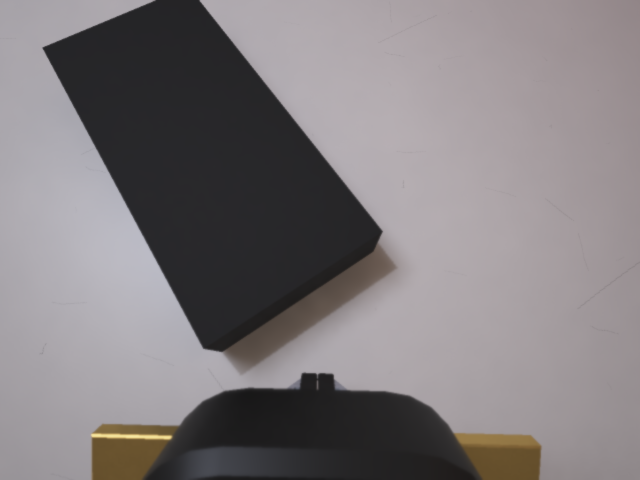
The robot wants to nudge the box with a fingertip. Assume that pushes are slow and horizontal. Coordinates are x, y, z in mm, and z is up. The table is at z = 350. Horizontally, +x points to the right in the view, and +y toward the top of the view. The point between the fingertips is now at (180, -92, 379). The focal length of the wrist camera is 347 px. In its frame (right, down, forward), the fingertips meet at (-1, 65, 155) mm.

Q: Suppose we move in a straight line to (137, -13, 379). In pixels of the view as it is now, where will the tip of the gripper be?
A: (237, 221)

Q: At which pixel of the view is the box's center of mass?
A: (203, 146)

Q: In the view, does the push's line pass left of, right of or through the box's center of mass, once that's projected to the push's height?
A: Through it

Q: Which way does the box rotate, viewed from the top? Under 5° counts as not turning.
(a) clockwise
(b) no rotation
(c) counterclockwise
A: b
